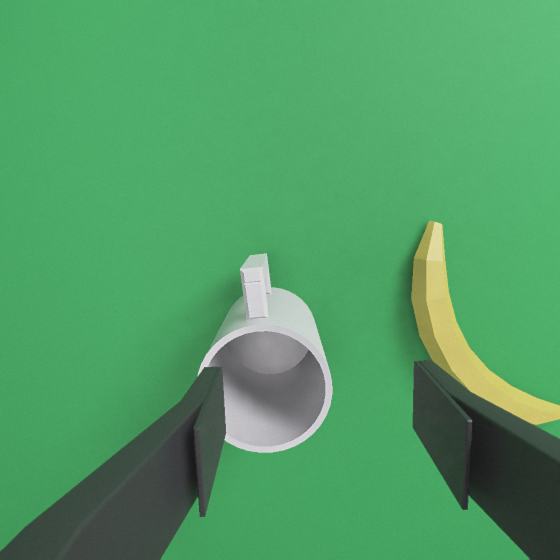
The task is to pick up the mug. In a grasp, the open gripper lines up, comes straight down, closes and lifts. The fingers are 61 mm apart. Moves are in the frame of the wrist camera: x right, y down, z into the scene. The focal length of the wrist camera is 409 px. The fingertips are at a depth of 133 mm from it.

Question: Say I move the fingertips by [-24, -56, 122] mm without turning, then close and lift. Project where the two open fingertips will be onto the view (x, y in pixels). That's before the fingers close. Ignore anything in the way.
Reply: [212, 252] and [310, 248]

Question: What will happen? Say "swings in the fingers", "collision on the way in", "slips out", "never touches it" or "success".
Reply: success
